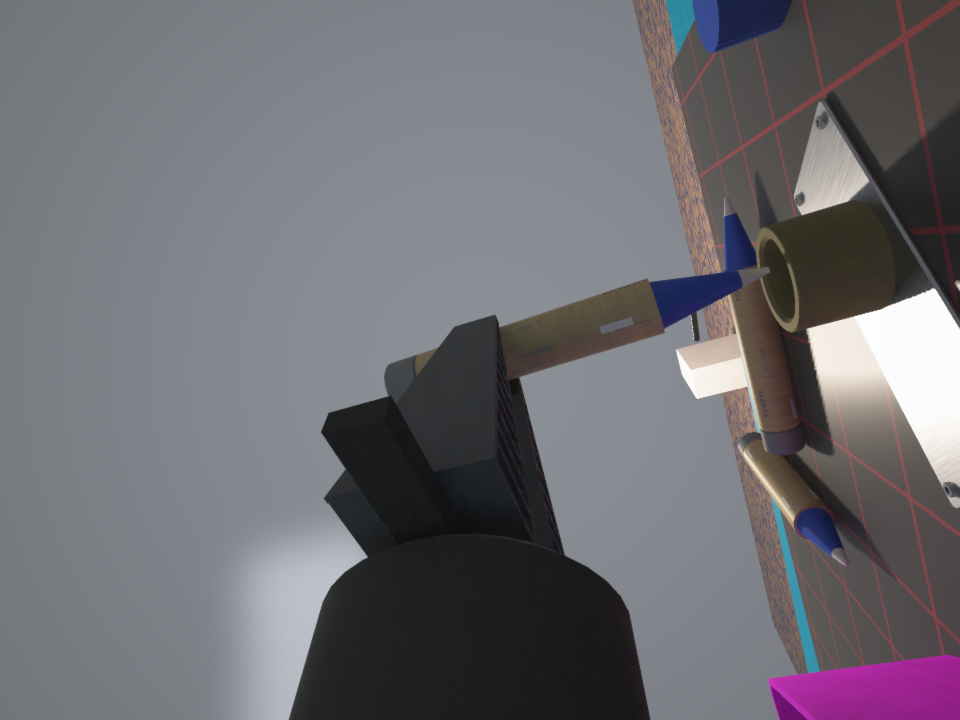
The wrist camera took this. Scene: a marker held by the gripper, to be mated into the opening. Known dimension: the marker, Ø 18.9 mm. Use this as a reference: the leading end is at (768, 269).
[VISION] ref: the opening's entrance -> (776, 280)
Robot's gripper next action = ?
Swing the marker's back end 3° nearer to the camera, pivoting on its leading end. Move the marker 3.7 mm toward the bottom of the picture. Then slide it straight in.
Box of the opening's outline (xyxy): [760, 240, 793, 319]
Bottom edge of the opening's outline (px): (786, 319)
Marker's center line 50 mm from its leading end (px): (610, 320)
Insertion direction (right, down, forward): [0.94, -0.26, -0.22]
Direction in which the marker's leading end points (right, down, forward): [0.92, -0.29, -0.27]
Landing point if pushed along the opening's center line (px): (775, 268)
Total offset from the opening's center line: 4.4 mm
